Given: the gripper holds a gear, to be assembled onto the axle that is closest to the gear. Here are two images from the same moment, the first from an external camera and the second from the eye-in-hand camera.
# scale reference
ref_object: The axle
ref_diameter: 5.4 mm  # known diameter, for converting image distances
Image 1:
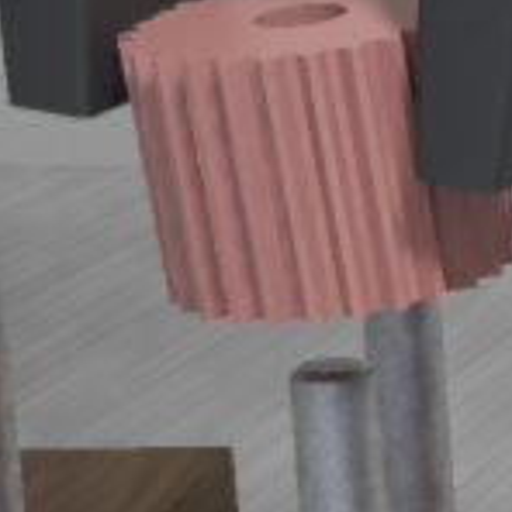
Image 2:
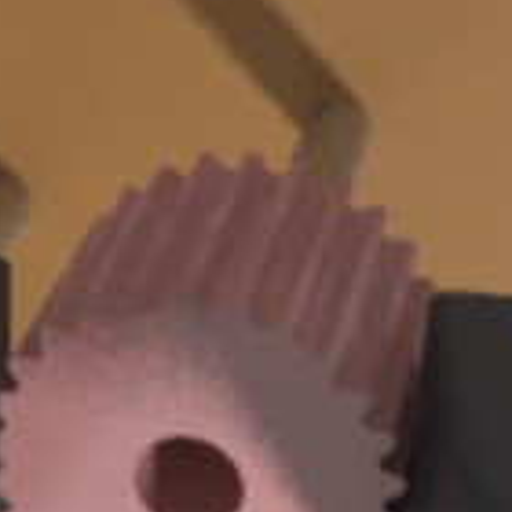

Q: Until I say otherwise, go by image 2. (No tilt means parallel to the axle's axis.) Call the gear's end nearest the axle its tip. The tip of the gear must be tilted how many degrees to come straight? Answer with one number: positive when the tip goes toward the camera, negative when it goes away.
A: -7°

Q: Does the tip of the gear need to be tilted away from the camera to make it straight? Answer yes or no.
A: yes

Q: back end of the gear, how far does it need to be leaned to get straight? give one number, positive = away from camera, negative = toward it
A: -7°

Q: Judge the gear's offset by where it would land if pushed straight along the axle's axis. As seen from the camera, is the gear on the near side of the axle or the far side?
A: near
